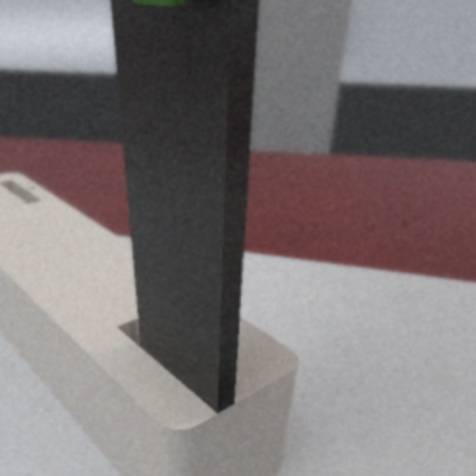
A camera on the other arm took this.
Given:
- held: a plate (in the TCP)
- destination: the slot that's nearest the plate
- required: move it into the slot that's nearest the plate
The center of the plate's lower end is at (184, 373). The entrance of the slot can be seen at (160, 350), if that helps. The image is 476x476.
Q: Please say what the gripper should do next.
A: Shift the plate 0.53 cm to the left and 0.90 cm further from the camera. Then slide it straight in.
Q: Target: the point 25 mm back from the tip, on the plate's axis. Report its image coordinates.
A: (182, 274)
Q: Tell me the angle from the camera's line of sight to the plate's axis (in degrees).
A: 50.0°
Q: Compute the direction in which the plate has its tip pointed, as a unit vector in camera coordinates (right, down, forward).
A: [-0.01, 0.79, 0.61]
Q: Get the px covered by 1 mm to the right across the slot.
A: 4.2
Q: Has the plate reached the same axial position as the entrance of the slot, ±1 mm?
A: yes
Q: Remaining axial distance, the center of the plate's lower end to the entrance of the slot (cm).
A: 0.02 cm
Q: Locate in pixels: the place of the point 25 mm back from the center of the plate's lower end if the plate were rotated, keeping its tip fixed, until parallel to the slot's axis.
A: (182, 274)
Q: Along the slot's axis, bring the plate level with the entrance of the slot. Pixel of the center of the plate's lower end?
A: (184, 374)
